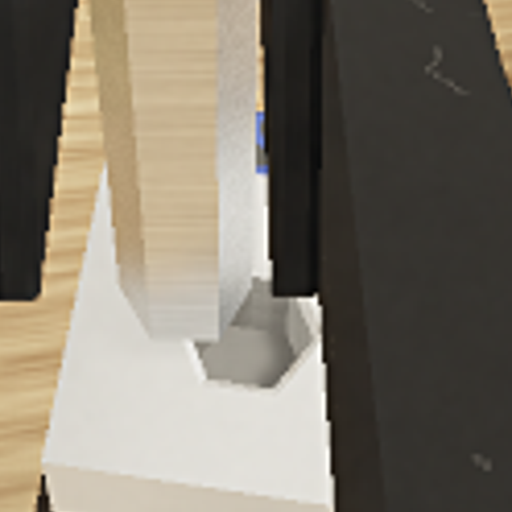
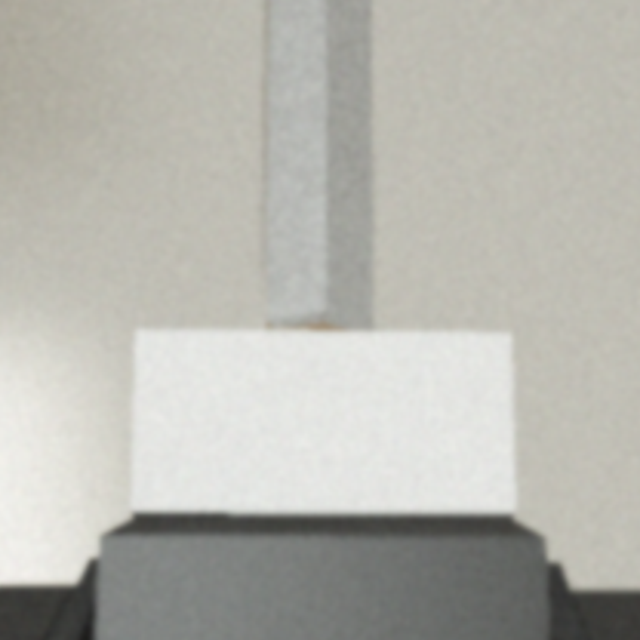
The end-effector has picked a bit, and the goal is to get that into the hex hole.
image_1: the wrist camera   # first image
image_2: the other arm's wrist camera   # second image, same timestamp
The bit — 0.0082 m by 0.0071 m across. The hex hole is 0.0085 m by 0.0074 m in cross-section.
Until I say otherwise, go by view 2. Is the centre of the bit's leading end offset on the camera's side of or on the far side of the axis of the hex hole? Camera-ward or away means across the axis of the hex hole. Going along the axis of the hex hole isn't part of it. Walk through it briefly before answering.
View 2: leading end at (316, 344), hex hole at (324, 409)
View 1: leading end at (185, 289), hex hole at (249, 326)
Let g be the gap along the axis, d the offset away from view 2's camera, and s the offset to the right in view 2
s ≈ -0.6 mm
In view 2 it looks 4.3 mm out along the axis: 0.92 g - 0.39 d = 4.3
In view 1 it looks -4.0 mm across the axis (right is positive): -0.99 d + 0.13 s = -4.0
Solving: g = 6.4 mm, d = 4.0 mm
Answer: far side
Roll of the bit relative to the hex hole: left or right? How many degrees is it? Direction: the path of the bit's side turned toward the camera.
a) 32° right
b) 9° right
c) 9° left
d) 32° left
b
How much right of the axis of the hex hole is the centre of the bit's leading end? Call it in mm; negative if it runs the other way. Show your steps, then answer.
Leading end at (316, 344), hex hole at (324, 409)
Gap along the axis ≈ 6.3 mm
Pushed straight in, it lands at (315, 432)
Its miss has a component of 8.8 px left
Scale that way ≈ 15.4 px/mm
Offset = 8.8 / 15.4 = 0.6 mm
Answer: -0.6
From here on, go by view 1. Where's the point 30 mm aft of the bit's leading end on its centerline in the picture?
(176, 61)
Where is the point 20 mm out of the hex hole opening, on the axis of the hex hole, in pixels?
(251, 196)
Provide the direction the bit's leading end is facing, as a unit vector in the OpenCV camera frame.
[-0.03, 0.53, 0.85]
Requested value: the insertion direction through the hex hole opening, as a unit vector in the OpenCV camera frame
[-0.03, 0.53, 0.85]
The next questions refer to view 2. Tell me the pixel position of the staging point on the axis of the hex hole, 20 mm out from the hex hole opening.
(325, 128)
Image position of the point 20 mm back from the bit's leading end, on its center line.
(316, 79)
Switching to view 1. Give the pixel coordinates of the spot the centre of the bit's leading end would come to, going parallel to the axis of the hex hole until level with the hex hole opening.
(187, 326)
